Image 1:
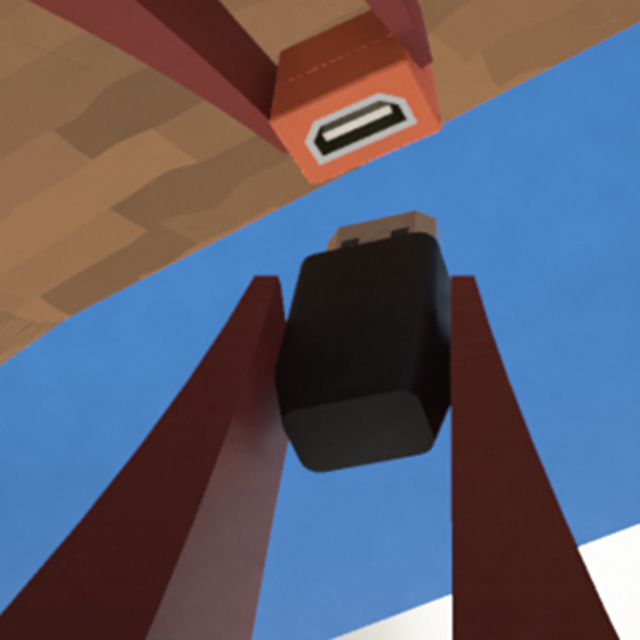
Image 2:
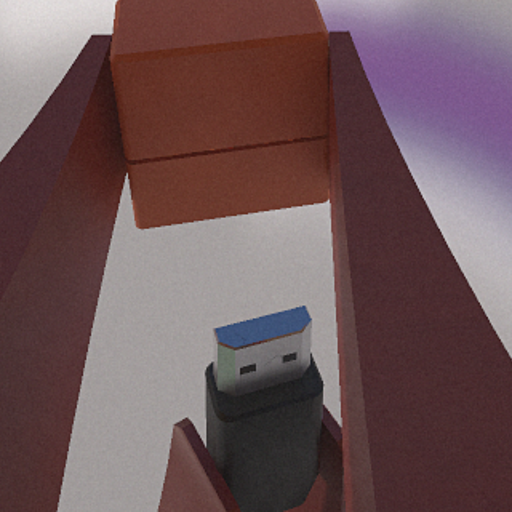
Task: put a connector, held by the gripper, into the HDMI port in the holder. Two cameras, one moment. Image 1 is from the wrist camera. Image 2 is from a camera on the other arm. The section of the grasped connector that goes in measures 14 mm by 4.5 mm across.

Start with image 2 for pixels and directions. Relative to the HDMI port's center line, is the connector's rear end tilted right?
No

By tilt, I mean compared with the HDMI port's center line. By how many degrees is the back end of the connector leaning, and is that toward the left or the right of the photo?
3°, toward the left.

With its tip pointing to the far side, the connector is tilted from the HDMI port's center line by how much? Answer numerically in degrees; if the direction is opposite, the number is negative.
6

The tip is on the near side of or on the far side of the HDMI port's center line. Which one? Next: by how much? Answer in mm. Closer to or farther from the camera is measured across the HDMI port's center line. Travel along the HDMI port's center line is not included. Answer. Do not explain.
Far side, 0.1 mm

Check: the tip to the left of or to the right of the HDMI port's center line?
Right

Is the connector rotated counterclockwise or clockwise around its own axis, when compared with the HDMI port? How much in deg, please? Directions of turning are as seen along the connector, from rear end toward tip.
Clockwise, 9°

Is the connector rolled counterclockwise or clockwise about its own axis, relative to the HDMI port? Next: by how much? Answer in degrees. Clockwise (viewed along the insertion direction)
Clockwise, 9°
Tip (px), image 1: x=382, y=232
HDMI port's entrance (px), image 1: x=357, y=125
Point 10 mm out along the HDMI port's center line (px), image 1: x=358, y=161
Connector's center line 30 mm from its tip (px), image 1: x=361, y=412
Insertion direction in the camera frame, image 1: [-0.11, -0.57, 0.82]
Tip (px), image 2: x=264, y=327
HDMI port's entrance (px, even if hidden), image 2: x=230, y=177
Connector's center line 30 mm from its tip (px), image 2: x=262, y=477
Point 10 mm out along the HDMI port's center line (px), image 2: x=235, y=235
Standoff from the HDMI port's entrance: 28.3 mm
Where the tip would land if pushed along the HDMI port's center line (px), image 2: x=255, y=174
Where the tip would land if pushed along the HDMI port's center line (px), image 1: x=375, y=117
